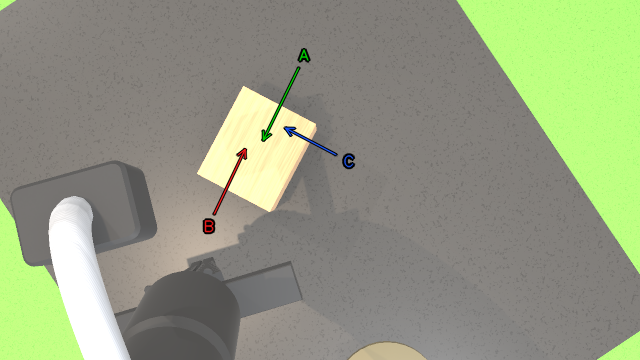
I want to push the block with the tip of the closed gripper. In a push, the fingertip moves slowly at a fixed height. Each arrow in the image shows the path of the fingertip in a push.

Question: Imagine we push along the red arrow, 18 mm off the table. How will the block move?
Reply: It slides, and turns clockwise by about 10° (seen from above).
